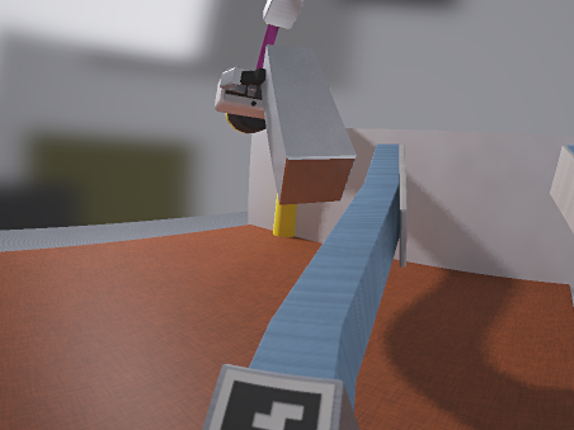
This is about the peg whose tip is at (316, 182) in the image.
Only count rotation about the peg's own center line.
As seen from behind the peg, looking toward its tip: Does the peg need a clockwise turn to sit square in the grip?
No
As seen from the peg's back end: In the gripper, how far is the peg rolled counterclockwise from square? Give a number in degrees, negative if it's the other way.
-10
